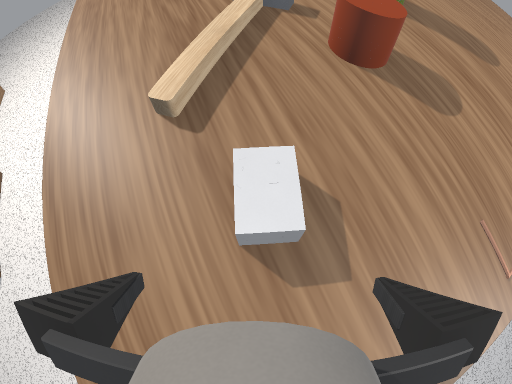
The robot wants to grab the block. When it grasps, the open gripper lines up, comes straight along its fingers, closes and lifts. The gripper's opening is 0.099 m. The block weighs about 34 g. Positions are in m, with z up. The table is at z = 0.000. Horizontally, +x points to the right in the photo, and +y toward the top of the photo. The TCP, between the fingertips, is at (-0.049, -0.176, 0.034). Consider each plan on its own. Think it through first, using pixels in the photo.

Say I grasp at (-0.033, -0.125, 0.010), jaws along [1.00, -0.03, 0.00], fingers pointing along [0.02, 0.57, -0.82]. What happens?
Open fingertips: (197, 191) and (370, 195)
Their height above the table: 0.010 m
Way in: clear.
The fingers overlap it by 0.020 m from their tips.
Width at the pads: 0.032 m
Once gripped, the pads press on it head-on.
Weight: about 34 g
Center of mass: (266, 196)
The pads can hold that.
Answer: It's held firmly, and lifts cleanly.

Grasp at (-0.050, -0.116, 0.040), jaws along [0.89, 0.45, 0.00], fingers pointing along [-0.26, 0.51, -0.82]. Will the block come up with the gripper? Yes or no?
Open fingertips: (156, 196) and (341, 117)
Their height above the table: 0.040 m
Way in: clear.
Between the pads: nothing. They close 0.015 m short of it.
Answer: No

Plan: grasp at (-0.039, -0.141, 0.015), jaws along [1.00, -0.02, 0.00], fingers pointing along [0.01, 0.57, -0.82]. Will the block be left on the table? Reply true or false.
Open fingertips: (182, 217) and (369, 219)
Their height above the table: 0.015 m
Way in: clear.
The fingers overlap it by 0.014 m from their tips.
Width at the pads: 0.033 m
Once gripped, the pads press on it head-on.
Weight: about 34 g
Center of mass: (266, 196)
The pads can hold that.
Answer: false

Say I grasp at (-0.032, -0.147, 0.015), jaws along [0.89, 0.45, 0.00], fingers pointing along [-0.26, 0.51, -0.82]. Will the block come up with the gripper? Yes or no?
Open fingertips: (201, 275) and (367, 191)
Their height above the table: 0.015 m
Way in: clear.
The fingers overlap it by 0.010 m from their tips.
They only catch its edge, so the first finger pushes it aside.
Answer: No

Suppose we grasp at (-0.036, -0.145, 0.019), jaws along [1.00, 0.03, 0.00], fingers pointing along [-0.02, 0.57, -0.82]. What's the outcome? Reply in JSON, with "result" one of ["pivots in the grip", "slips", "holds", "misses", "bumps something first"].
Open fingertips: (184, 227) and (377, 219)
Their height above the table: 0.019 m
Way in: clear.
The fingers overlap it by 0.008 m from their tips.
Width at the pads: 0.033 m
Once gripped, the pads press on it head-on.
Weight: about 34 g
Center of mass: (266, 196)
The pads can hold that.
Answer: {"result": "holds"}

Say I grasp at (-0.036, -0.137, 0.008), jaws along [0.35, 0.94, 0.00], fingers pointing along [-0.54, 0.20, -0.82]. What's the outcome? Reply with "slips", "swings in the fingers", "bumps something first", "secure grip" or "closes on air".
Open fingertips: (248, 305) and (306, 144)
Their height above the table: 0.008 m
Way in: clear.
The fingers overlap it by 0.021 m from their tips.
They meet a corner or a slope.
That's too steep for friction to hold.
Answer: slips

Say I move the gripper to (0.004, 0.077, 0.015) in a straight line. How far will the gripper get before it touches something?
Path of the gripper's tip: (258, 288) to (309, 9)
Height above the table: 0.034 m to 0.015 m
After 0.181 m, a finger hits the plastic cylinder at (366, 46).
Answer: About 0.181 m

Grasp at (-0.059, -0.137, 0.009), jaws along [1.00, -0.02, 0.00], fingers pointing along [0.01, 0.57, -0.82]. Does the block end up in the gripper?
Open fingertips: (152, 213) and (331, 217)
Their height above the table: 0.009 m
Way in: clear.
The fingers overlap it by 0.021 m from their tips.
Width at the pads: 0.033 m
Once gripped, the pads press on it head-on.
Weight: about 34 g
Center of mass: (266, 196)
The pads can hold that.
Answer: Yes.
